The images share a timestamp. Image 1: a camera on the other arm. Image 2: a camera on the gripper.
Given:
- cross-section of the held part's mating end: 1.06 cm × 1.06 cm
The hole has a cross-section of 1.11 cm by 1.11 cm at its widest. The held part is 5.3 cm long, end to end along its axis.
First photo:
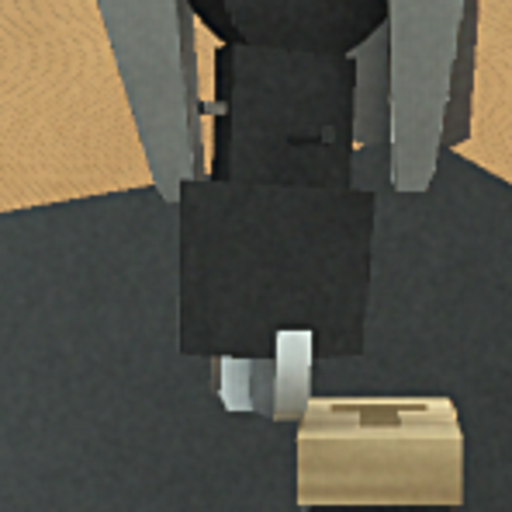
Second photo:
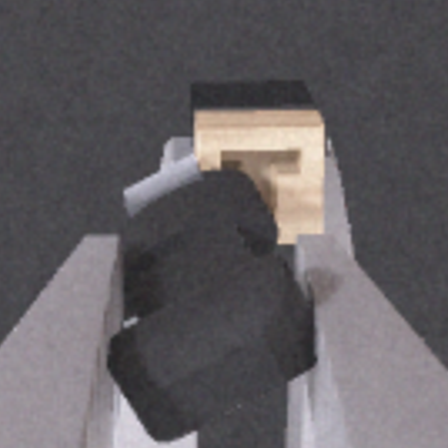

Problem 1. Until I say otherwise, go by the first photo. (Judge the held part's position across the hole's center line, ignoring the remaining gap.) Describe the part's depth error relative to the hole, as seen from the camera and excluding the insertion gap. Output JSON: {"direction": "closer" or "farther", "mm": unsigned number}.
{"direction": "closer", "mm": 0.8}

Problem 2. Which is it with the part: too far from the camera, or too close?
Too close to the camera, 0.8 mm.

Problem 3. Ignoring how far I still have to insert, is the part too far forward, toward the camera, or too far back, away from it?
It's too far forward.

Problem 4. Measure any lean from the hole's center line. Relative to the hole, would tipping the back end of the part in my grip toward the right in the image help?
No

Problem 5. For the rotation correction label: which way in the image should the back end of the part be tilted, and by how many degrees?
Left, 4°

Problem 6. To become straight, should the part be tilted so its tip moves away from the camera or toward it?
It should be tilted so its tip moves away from the camera.

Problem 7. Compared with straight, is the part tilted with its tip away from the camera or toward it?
It's tilted with its tip toward the camera.

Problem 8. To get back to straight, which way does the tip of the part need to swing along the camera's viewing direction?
Away from the camera

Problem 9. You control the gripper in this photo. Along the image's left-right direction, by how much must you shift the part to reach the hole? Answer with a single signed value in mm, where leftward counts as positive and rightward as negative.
-11.8 mm
